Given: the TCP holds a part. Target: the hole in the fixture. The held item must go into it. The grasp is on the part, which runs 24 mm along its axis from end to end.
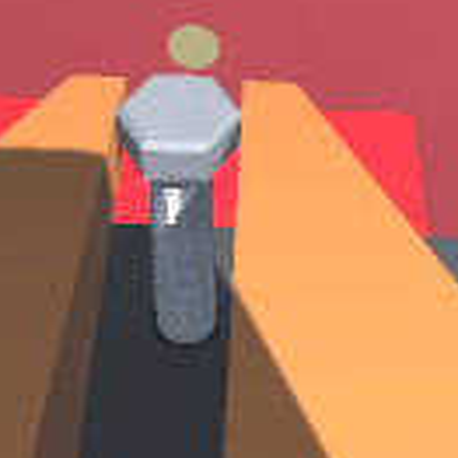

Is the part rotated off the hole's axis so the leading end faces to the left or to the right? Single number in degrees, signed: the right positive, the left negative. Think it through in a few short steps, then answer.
Leading end at (186, 320)
20 mm back along its center line: (179, 151)
If it were straight, that would be at (184, 130)
The difference has a component of 5.3 px to the left
At about 13.67 px/mm, that's 5.3 / 13.67 = 0.4 mm
Its rear end leans asin(0.4 / 20) = 1° that way, so its leading end points to the right
So: 1
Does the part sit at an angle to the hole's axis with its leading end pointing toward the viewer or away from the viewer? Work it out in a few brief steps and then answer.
If it were straight, the part would be seen about 44° from end-on
It's seen about 38° from end-on
Its rear end leans 44 - 38 = 6° toward the viewer, so its leading end points away from the viewer
So: Away
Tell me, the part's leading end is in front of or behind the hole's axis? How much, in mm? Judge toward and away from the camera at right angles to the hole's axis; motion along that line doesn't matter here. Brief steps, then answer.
Leading end at (186, 320), hole at (185, 319)
Gap along the axis ≈ 1.5 mm
Pushed straight in, it lands at (186, 333)
Its miss has a component of 13.2 px toward the viewer
Scale that way ≈ 8.51 px/mm
Offset = 13.2 / 8.51 = 1.6 mm
So: In front, 1.6 mm
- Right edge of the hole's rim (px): (223, 319)
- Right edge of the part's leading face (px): (215, 320)
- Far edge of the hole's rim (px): (185, 292)
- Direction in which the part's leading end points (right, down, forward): [-0.01, 0.72, 0.70]
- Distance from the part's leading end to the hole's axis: 1.6 mm
